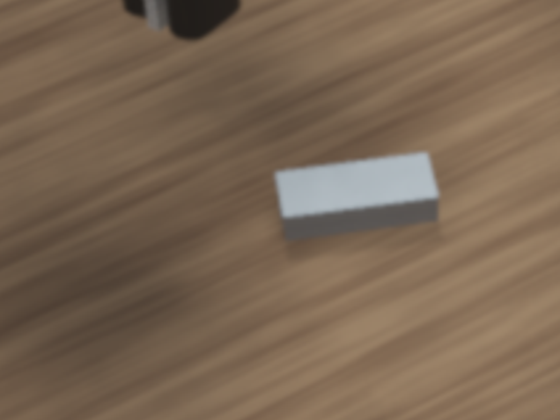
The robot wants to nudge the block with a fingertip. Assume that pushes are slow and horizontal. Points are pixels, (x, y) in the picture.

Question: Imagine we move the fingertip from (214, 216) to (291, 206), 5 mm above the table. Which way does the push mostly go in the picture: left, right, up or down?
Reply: right

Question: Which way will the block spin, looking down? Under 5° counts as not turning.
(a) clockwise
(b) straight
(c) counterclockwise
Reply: b
